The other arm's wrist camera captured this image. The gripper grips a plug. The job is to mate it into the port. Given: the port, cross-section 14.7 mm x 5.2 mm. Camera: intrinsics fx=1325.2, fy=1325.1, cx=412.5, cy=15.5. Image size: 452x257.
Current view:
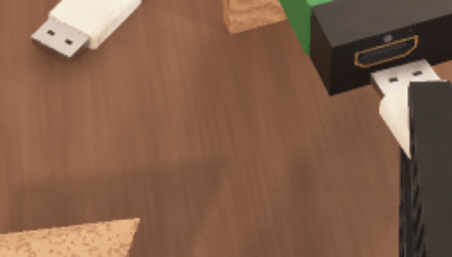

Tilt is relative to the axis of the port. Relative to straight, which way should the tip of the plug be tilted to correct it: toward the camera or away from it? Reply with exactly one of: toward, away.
toward
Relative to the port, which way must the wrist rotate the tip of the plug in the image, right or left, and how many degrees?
Right, 4 degrees
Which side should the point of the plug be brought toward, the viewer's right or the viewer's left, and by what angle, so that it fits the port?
The viewer's right, 4°
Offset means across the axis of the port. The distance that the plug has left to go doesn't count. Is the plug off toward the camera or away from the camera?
away from the camera
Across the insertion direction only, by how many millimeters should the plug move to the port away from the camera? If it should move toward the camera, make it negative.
-1.7 mm
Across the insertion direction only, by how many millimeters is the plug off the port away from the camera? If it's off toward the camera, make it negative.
+1.7 mm
